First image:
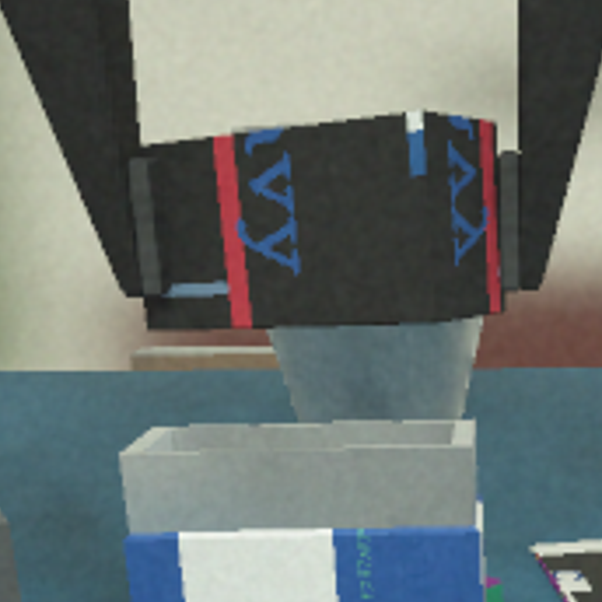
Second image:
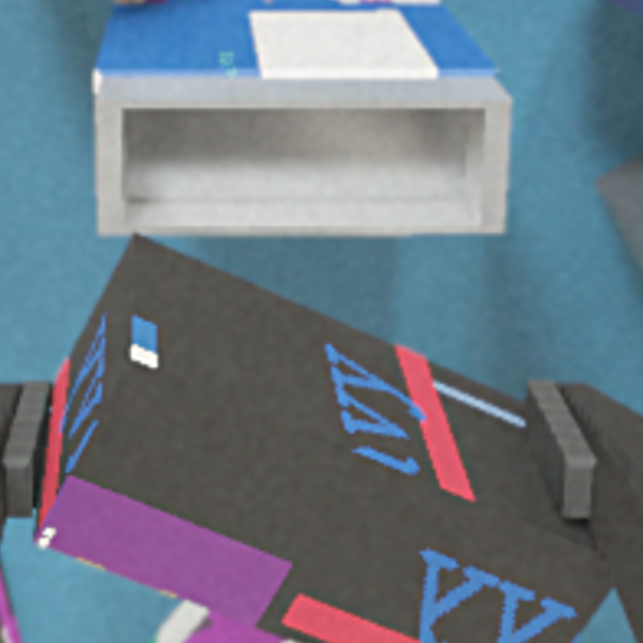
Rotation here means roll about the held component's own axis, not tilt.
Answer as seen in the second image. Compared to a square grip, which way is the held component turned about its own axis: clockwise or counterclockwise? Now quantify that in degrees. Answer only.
27° clockwise
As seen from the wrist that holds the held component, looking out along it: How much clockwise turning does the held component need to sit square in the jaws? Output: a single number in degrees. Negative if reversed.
-27
